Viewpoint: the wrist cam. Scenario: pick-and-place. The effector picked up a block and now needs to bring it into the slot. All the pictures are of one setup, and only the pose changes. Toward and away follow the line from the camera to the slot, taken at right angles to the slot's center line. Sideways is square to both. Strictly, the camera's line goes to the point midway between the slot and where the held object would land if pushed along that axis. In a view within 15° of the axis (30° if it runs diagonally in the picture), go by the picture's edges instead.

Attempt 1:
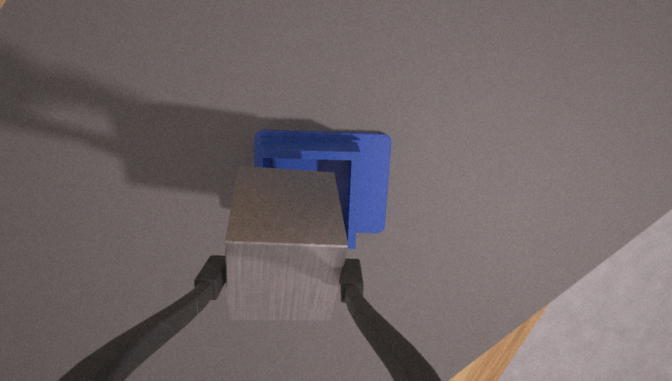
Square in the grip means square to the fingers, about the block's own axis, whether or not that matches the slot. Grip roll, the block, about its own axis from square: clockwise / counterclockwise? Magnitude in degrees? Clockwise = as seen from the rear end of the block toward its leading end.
7° clockwise

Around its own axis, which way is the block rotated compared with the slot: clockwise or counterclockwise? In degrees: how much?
6° clockwise
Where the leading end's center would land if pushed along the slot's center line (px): (287, 194)
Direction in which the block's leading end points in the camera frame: [-0.10, -0.58, 0.81]

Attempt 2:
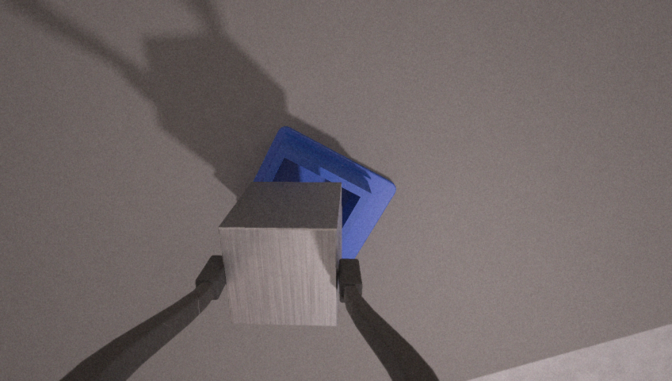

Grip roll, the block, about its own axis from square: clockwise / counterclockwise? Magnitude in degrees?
3° counterclockwise

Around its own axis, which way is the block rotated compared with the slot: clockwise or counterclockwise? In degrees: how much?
29° counterclockwise
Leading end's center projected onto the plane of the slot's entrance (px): (301, 209)
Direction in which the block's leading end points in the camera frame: [0.06, -0.37, 0.93]

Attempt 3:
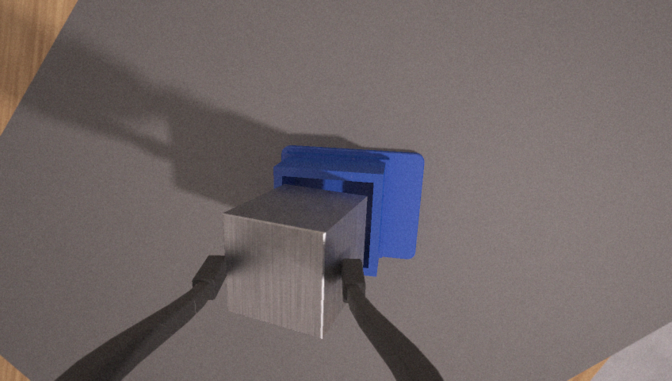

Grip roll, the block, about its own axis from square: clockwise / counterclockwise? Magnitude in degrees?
0°

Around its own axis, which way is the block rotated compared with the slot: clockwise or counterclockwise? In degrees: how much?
0°
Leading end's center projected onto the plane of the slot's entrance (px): (325, 227)
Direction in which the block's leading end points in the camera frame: [0.38, -0.25, 0.89]

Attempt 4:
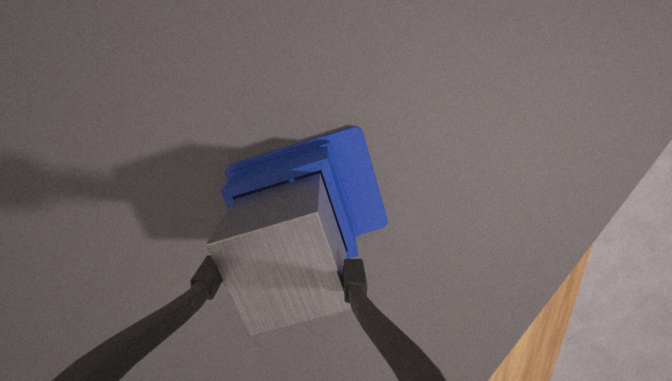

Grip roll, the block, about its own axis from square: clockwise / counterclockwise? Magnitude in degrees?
19° counterclockwise

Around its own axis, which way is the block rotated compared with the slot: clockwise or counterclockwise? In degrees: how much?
0°
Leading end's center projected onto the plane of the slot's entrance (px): (292, 223)
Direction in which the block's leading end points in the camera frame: [-0.01, -0.33, 0.94]

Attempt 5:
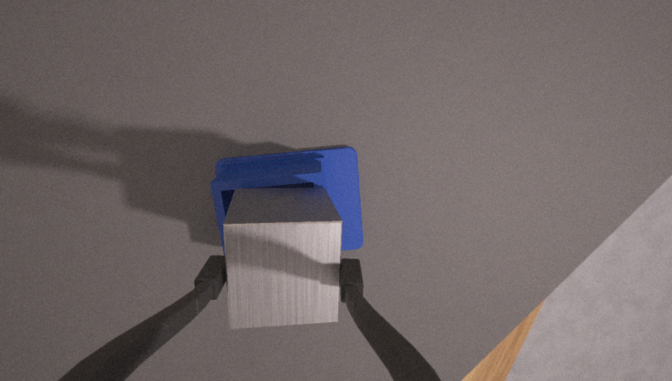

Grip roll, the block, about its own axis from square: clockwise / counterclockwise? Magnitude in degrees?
0°

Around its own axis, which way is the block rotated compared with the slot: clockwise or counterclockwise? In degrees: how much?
7° clockwise
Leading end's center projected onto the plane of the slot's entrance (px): (281, 227)
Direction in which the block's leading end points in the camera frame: [-0.15, -0.27, 0.95]

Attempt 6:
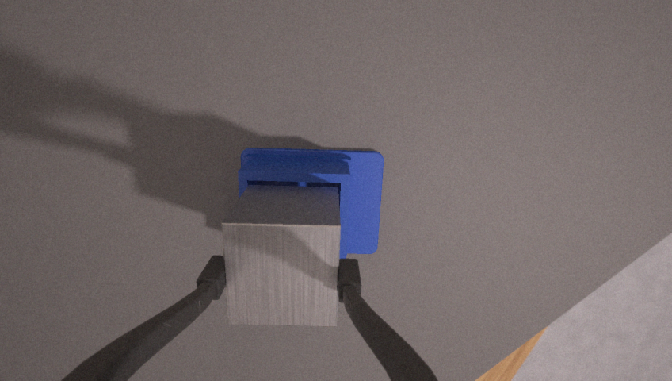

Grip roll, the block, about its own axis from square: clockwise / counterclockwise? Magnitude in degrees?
0°

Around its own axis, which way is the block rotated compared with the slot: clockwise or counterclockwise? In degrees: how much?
0°
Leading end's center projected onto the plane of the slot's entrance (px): (294, 225)
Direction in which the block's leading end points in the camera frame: [0.00, -0.30, 0.95]

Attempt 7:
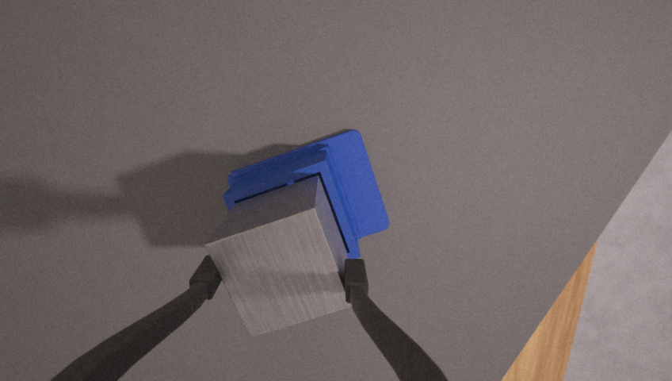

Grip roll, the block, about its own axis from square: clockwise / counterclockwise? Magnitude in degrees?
21° counterclockwise

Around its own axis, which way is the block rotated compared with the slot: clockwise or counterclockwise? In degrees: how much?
0°
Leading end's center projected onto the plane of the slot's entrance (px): (293, 226)
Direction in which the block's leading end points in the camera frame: [-0.01, -0.29, 0.96]

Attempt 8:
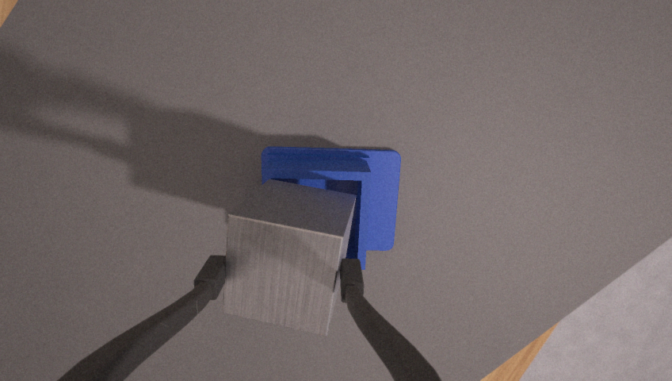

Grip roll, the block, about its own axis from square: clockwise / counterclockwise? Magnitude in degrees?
7° clockwise

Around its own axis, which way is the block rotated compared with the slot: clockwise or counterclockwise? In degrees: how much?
7° clockwise
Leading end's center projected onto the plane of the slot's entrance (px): (308, 221)
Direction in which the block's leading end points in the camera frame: [0.15, -0.30, 0.94]
